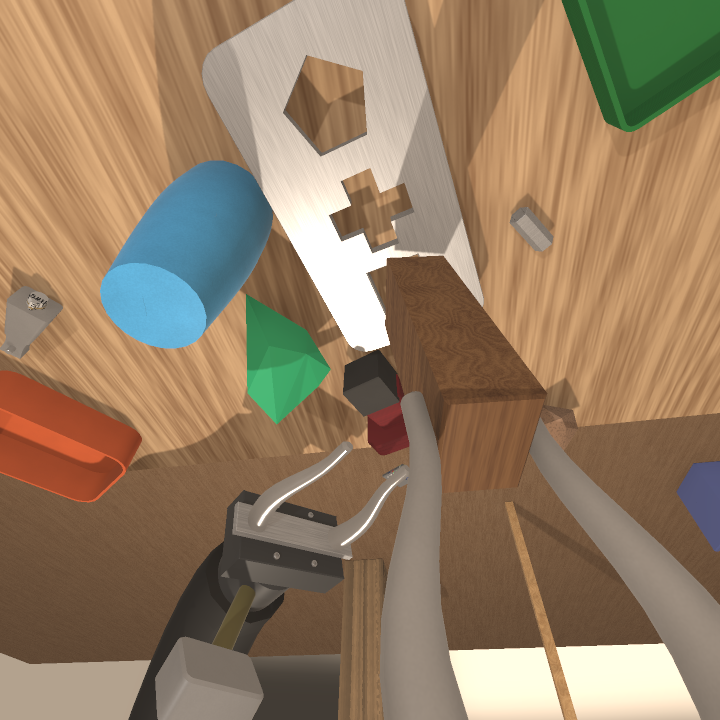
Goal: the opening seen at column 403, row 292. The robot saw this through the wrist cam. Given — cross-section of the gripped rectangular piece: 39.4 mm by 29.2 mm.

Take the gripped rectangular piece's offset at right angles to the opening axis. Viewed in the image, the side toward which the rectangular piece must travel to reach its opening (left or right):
Left
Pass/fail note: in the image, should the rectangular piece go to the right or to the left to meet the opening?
To the left
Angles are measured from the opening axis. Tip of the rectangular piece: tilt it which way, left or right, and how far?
6.9° to the right
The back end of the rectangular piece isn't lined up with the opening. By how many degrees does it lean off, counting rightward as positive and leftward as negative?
+6.9°
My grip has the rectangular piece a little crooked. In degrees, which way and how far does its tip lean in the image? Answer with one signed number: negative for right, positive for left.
6.9°
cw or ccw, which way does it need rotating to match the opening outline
ccw
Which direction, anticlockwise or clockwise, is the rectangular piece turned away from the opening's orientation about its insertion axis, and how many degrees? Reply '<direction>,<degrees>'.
clockwise,22.7
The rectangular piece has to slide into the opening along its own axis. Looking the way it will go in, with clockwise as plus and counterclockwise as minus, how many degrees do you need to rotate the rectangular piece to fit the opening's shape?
-22.7°
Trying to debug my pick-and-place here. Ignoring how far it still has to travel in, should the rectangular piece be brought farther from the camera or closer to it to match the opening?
Farther
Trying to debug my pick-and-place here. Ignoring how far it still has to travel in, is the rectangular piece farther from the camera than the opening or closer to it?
Closer
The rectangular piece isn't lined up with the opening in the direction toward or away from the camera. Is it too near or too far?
Too near
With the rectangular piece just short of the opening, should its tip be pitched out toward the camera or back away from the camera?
Out toward the camera
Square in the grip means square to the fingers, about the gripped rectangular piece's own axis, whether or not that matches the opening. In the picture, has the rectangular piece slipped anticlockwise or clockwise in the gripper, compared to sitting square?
anticlockwise
